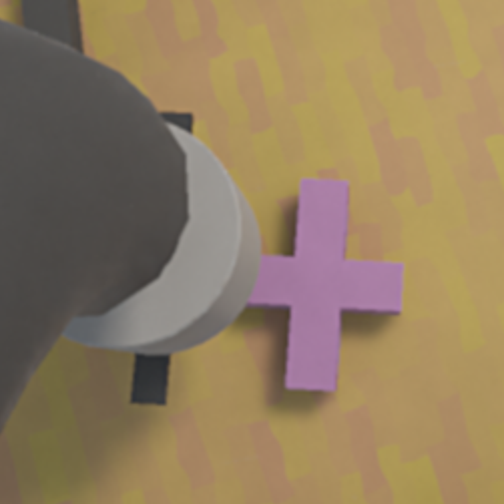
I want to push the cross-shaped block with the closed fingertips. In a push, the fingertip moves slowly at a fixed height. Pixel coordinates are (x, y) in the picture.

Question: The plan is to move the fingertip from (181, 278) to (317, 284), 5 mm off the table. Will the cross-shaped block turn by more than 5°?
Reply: No
